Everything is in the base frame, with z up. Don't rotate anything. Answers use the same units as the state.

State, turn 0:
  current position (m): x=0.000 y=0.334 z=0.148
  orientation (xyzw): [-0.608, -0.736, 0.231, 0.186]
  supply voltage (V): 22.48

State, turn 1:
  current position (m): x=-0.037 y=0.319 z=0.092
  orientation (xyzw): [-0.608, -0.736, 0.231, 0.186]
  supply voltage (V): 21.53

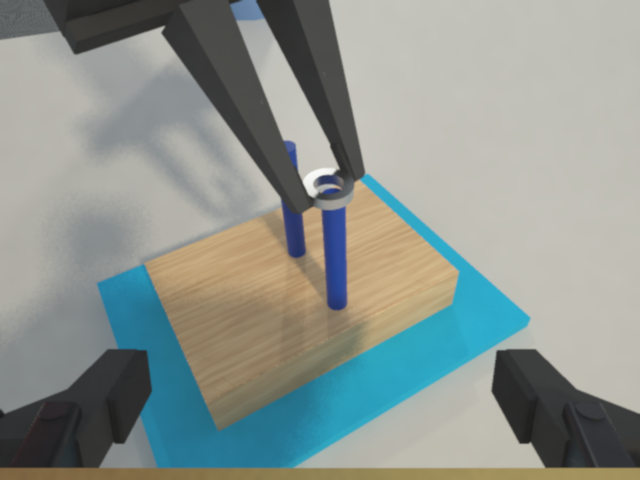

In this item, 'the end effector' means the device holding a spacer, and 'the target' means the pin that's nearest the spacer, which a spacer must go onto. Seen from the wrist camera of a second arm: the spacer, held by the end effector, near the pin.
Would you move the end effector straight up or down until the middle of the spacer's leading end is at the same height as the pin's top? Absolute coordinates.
x=-0.037 y=0.319 z=0.091

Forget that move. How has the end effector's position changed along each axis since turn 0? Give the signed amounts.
x=-0.037 y=-0.015 z=-0.056
